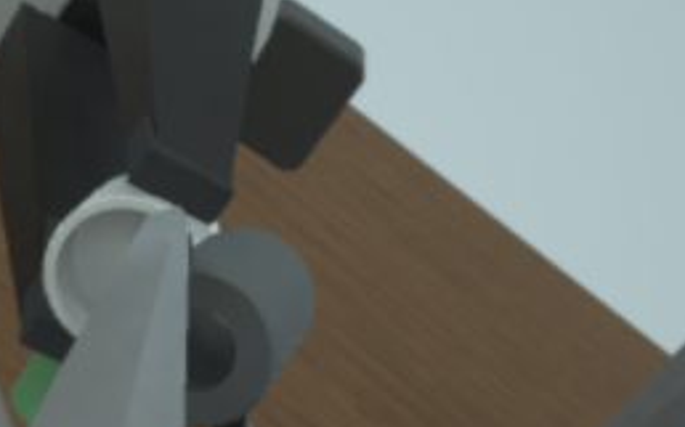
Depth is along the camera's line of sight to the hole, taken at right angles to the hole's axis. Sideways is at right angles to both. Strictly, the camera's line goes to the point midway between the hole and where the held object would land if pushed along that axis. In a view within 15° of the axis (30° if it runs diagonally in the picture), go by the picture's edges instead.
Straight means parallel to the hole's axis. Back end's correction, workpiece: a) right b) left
a
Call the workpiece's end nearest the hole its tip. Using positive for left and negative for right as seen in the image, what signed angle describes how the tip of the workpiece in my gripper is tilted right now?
-8°
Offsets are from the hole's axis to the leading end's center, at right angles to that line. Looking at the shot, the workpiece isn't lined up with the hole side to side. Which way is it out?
Right
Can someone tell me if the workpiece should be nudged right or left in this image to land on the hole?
It should be nudged left.
